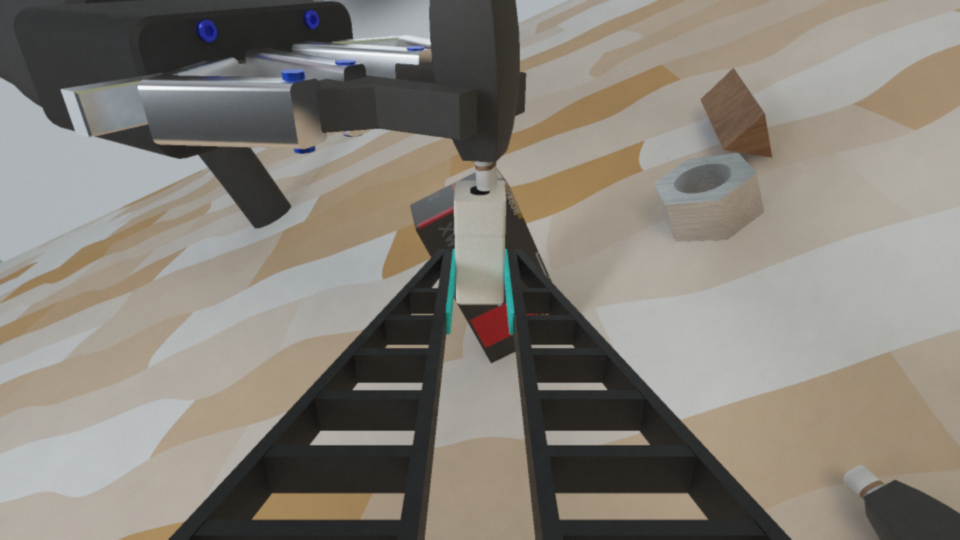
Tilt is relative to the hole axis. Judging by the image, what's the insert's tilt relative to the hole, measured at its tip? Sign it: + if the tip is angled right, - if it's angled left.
4.5°

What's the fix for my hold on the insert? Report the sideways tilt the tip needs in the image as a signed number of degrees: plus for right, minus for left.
-4.5°

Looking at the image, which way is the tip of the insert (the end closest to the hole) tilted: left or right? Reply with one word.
right

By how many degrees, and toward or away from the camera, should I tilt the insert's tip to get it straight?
1.8 degrees, toward the camera.

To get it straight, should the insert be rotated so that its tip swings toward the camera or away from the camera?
Toward the camera

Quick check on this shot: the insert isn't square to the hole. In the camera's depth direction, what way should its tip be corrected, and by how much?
Toward the camera, 1.8°

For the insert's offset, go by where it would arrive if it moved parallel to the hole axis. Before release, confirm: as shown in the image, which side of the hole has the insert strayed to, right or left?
Right

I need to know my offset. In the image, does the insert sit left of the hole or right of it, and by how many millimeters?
Right of it, 1.8 mm

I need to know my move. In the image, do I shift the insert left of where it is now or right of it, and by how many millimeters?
Left of it, 1.8 mm

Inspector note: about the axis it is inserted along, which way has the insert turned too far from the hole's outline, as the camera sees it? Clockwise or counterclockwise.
clockwise

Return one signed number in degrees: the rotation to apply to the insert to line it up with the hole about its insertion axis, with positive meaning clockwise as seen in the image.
-21.8

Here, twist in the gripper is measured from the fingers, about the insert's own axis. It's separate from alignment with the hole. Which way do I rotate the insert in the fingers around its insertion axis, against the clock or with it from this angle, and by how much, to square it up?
With the clock, 9.6°
